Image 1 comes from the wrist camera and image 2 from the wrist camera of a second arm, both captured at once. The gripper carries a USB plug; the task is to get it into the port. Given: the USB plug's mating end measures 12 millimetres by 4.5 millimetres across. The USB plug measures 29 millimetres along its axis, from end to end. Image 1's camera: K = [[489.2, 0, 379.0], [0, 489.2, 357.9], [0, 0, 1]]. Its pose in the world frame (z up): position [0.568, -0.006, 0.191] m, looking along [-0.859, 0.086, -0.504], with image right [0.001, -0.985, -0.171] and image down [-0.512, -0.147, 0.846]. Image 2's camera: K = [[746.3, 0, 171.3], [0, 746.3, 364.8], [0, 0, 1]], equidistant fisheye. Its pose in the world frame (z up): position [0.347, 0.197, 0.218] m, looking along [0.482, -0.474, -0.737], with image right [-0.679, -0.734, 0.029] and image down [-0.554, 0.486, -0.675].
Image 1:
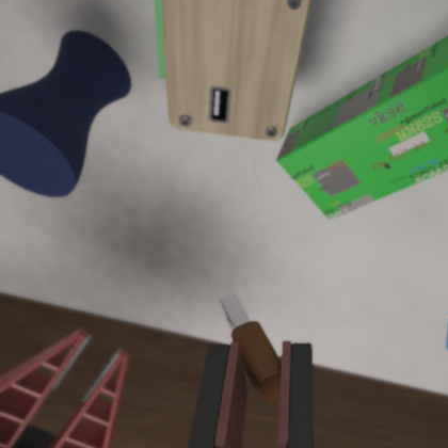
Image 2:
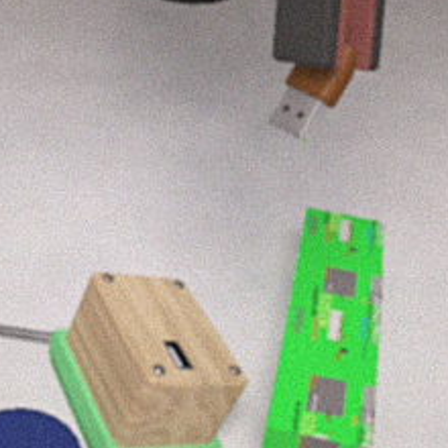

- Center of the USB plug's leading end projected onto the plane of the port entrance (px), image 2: [168, 354]
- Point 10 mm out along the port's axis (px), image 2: [190, 332]

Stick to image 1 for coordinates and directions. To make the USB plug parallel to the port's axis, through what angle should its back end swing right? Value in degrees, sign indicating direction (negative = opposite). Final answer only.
-17
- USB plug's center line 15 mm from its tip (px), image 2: [313, 86]
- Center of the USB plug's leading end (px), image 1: [231, 309]

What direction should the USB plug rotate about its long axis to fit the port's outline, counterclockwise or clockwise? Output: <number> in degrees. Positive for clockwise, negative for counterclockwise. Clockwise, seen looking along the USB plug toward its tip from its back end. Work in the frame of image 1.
13

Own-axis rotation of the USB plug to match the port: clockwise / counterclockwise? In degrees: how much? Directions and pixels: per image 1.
13° clockwise
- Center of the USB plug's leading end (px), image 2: [286, 132]
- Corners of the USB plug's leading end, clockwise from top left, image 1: [219, 299], [235, 293], [243, 319], [228, 325]
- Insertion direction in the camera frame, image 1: [-0.21, -0.90, 0.38]
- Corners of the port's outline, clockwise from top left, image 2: [164, 342], [176, 342], [192, 368], [179, 367]

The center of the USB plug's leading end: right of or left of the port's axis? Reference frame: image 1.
Left

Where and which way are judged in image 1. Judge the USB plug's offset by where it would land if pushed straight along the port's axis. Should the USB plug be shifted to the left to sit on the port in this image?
No
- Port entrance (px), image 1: [219, 105]
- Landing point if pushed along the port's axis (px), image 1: [208, 103]
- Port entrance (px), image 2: [178, 354]
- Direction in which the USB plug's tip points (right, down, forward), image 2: [-0.50, 0.83, 0.25]
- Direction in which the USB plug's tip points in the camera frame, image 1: [-0.51, -0.74, 0.44]
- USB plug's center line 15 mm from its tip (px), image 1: [252, 348]

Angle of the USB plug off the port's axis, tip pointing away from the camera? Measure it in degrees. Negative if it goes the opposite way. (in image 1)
11

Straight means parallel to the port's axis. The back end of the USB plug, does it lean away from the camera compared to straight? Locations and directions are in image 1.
No

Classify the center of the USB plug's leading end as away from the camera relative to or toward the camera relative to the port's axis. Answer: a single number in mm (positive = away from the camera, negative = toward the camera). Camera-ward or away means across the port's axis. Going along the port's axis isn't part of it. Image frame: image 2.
-3
